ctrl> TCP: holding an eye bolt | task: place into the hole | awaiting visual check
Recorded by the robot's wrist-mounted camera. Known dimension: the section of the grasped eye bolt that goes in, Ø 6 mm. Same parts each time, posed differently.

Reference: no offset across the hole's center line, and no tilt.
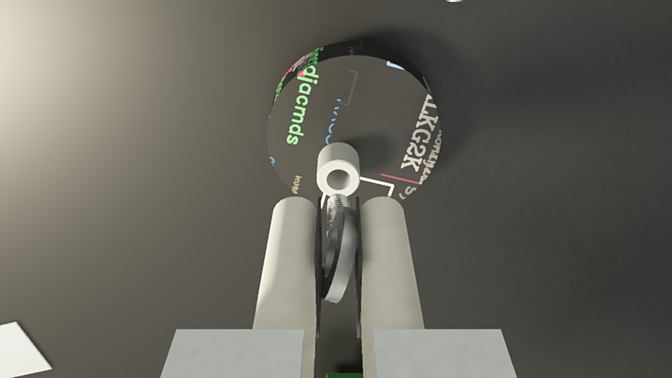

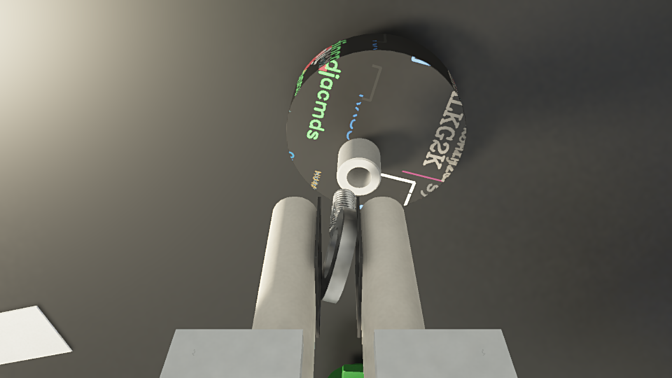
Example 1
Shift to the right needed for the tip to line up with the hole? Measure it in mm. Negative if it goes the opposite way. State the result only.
3.7

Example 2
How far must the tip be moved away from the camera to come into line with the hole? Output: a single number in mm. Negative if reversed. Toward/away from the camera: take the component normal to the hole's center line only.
-0.3

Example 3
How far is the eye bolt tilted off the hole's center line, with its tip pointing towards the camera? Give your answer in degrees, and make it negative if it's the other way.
2.8

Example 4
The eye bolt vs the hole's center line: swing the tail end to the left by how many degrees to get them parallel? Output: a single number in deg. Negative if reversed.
-2.2
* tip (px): (344, 196)
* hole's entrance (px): (359, 177)

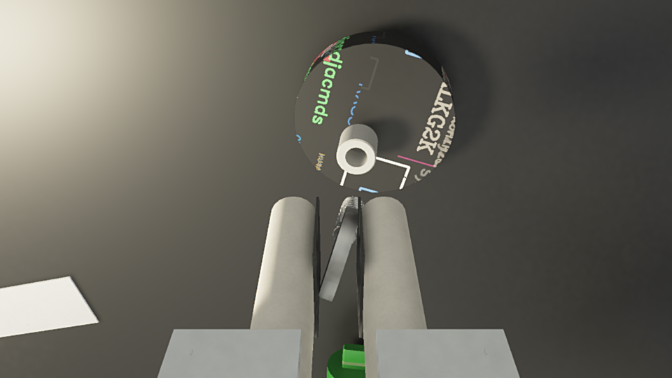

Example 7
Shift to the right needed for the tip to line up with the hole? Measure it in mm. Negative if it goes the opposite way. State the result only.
-1.5

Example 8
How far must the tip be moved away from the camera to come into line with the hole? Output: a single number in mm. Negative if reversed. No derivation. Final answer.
0.9

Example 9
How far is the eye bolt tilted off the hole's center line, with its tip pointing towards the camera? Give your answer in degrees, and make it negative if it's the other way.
-1.9

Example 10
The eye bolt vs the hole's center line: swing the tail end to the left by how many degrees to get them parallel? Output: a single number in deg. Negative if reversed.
-4.1
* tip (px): (353, 205)
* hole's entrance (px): (356, 157)
